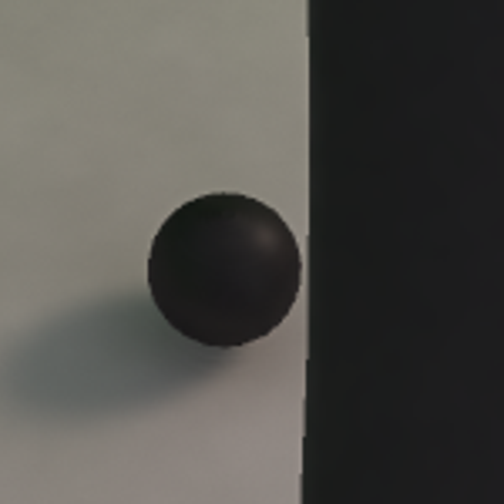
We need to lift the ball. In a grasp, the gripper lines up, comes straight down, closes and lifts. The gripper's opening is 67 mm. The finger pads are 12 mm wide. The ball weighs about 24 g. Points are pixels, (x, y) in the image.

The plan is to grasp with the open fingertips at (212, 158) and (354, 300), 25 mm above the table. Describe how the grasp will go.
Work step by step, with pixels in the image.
Way in: clear.
The fingers overlap it by 11 mm from their tips.
They meet a corner or a slope.
That's too steep for friction to hold.
Answer: It slips out as the fingers close.
